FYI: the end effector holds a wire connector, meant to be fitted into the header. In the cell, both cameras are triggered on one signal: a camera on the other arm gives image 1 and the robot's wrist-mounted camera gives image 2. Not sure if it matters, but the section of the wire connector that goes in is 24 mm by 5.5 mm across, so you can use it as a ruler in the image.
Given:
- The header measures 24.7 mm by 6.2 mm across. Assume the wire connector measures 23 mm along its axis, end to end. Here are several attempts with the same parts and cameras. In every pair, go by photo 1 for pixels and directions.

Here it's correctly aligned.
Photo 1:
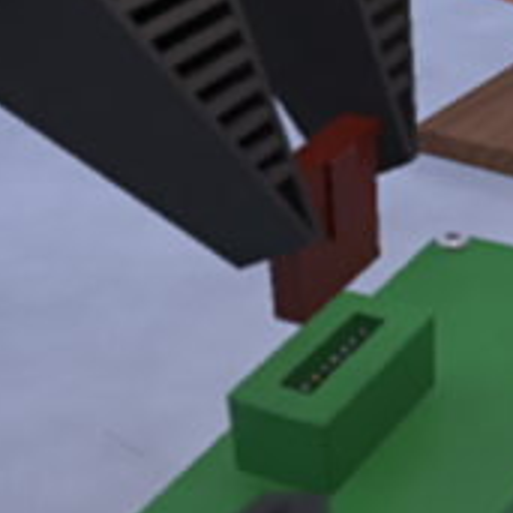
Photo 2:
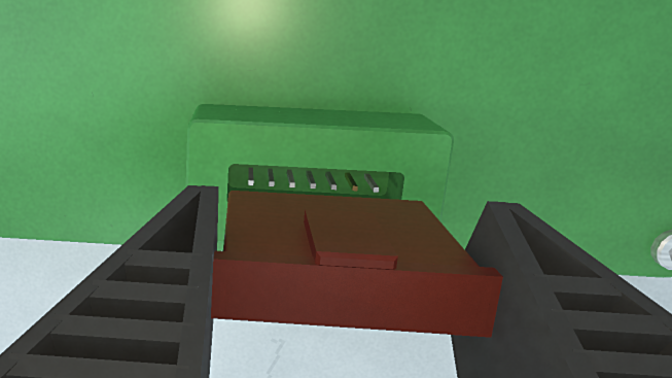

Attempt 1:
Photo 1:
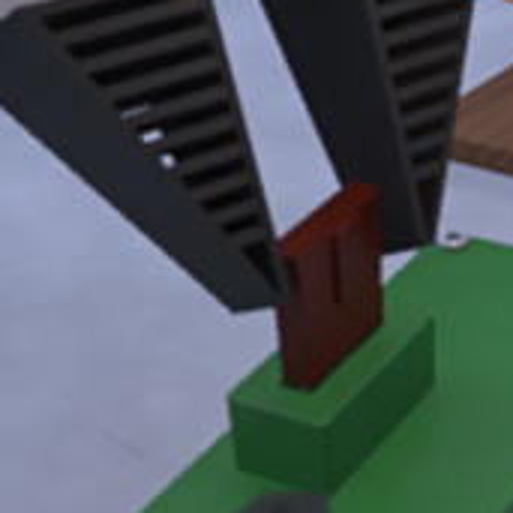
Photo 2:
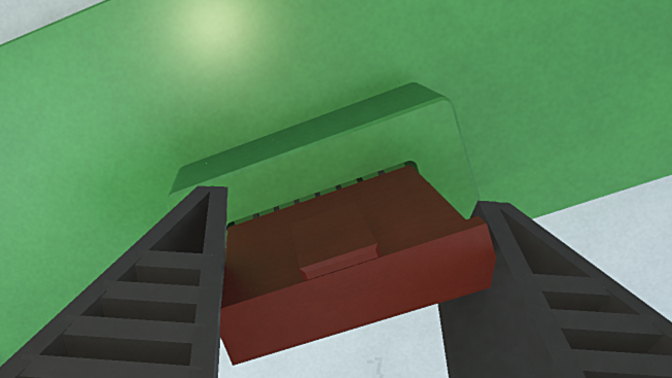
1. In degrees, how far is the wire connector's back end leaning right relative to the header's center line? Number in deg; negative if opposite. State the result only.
0
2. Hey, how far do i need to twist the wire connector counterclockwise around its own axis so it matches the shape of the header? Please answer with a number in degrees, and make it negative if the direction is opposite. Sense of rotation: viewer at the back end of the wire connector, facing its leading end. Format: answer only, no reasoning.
0
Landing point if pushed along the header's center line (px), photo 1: (335, 350)

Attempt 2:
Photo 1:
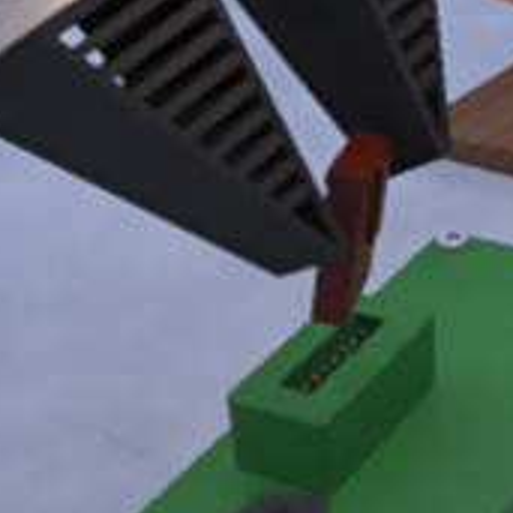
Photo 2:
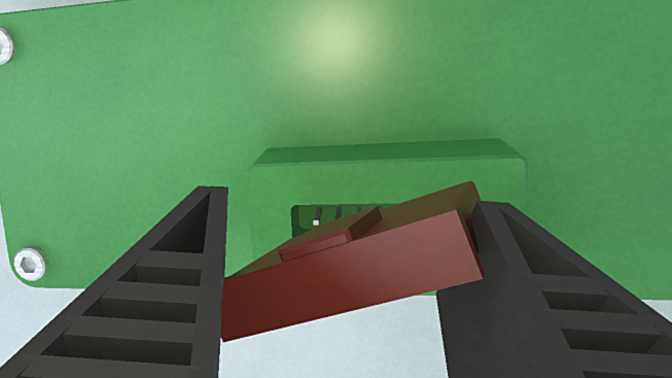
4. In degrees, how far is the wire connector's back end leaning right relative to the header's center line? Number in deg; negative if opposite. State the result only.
+11
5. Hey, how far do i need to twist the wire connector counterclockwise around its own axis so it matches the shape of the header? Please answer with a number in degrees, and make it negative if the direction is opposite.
-20
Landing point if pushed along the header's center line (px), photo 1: (345, 354)

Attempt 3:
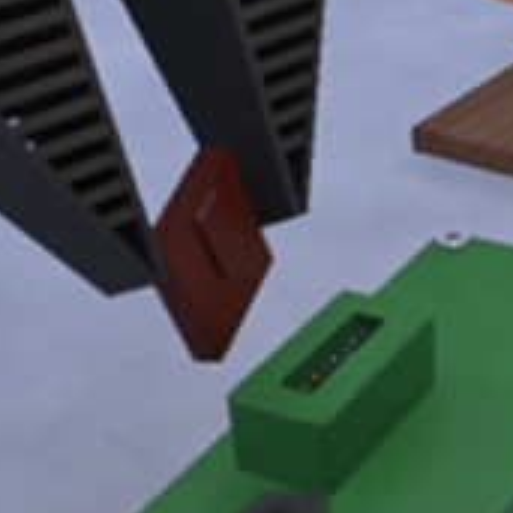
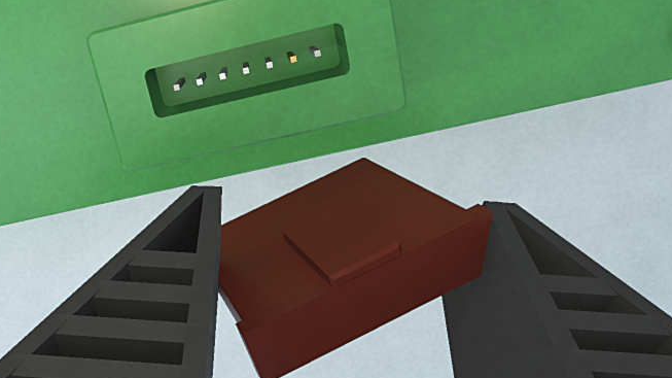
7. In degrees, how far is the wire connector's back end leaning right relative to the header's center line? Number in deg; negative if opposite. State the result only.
-14
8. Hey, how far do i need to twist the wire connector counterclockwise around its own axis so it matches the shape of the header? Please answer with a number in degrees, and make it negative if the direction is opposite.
-8
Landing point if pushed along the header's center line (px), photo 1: (237, 329)

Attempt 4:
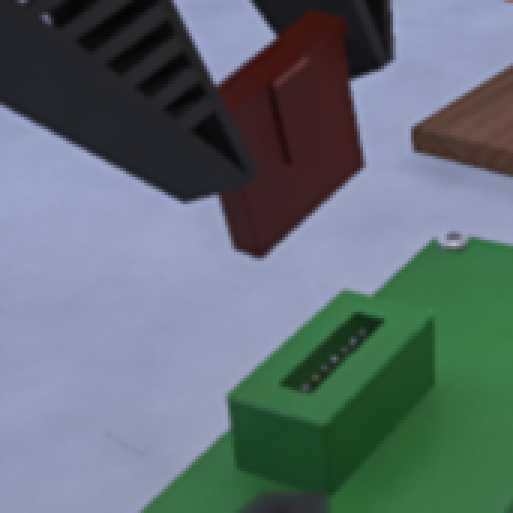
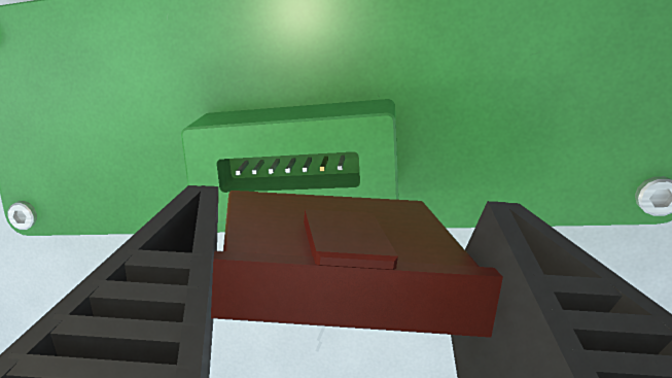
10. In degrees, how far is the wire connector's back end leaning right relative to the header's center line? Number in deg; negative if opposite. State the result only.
-7
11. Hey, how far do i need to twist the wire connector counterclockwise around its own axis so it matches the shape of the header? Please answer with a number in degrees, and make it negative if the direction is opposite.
+9
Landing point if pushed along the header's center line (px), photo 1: (316, 384)

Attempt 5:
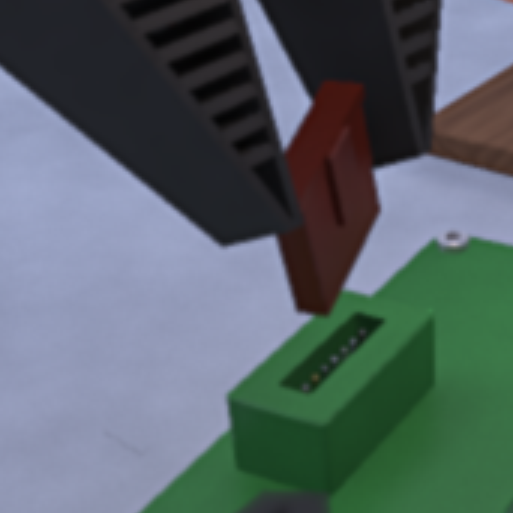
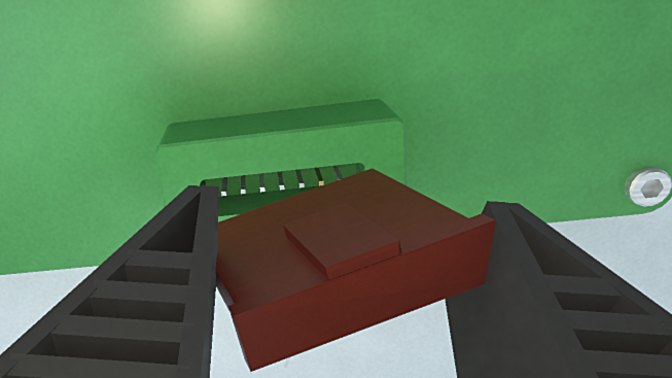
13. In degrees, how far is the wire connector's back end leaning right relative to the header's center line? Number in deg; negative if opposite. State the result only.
-7
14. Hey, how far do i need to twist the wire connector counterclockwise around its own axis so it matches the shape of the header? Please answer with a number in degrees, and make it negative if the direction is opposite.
-8
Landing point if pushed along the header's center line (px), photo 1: (346, 355)
